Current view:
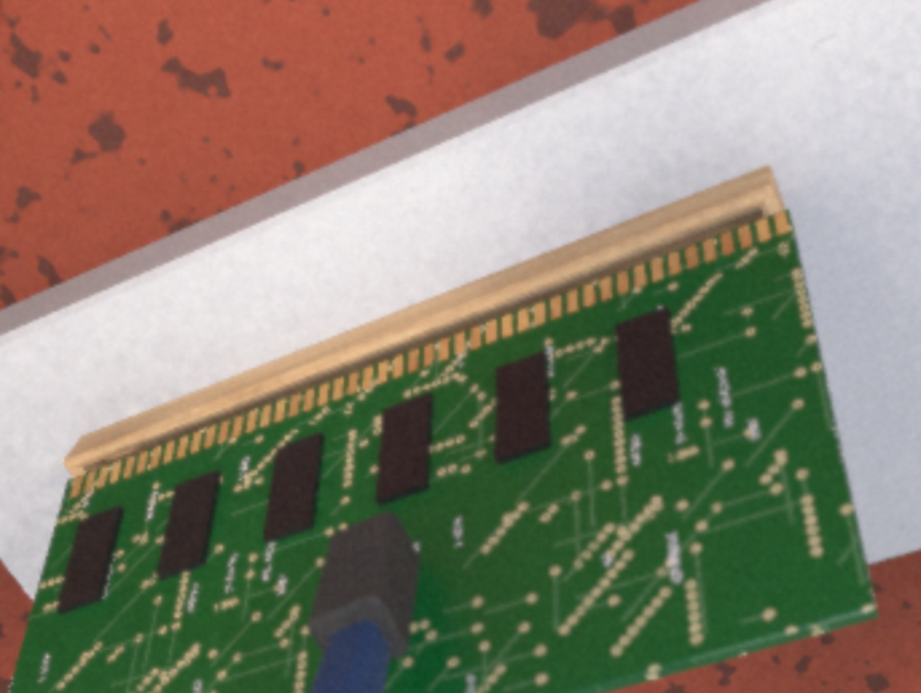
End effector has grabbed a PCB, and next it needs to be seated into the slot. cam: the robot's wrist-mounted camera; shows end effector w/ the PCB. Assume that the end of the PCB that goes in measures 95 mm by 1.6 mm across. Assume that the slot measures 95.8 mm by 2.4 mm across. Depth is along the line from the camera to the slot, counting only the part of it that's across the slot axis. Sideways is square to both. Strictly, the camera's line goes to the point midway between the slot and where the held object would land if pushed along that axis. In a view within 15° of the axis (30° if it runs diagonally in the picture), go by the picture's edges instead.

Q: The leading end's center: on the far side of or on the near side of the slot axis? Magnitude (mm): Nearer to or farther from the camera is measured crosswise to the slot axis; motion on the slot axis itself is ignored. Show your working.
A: Leading end at (398, 360), slot at (393, 358)
Gap along the axis ≈ 8.6 mm
Pushed straight in, it lands at (411, 328)
Its miss has a component of 35.0 px to the near side
Scale that way ≈ 7.23 px/mm
Offset = 35.0 / 7.23 = 4.8 mm
Final answer: 4.8 mm to the near side
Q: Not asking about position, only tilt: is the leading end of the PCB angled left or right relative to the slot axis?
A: Left
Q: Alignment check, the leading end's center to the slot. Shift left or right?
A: Left
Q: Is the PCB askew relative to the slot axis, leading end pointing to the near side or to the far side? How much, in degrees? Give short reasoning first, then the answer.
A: If it were straight, the PCB would be seen about 29° from end-on
It's seen about 40° from end-on
Its rear end leans 40 - 29 = 11° to the far side, so its leading end points to the near side
Final answer: 11° to the near side
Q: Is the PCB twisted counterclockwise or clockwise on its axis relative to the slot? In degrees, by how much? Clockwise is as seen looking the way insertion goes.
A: 1° clockwise
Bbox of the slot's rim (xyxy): [90, 213, 752, 480]
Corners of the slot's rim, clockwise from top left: (90, 466), (745, 213), (752, 232), (100, 480)
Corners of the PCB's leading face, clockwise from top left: (83, 473), (766, 215), (770, 227), (91, 481)
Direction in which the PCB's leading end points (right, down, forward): [-0.01, -0.77, 0.64]
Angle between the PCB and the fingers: 19°
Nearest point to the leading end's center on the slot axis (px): (380, 391)
